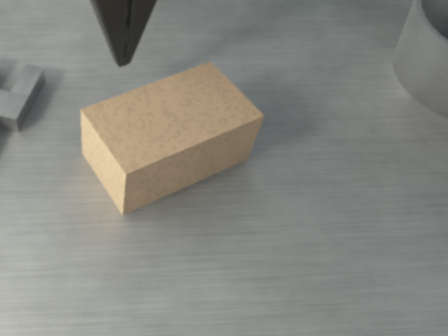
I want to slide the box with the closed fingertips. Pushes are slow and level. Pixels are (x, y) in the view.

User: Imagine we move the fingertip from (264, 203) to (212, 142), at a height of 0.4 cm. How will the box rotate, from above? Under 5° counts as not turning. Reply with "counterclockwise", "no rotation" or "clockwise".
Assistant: counterclockwise
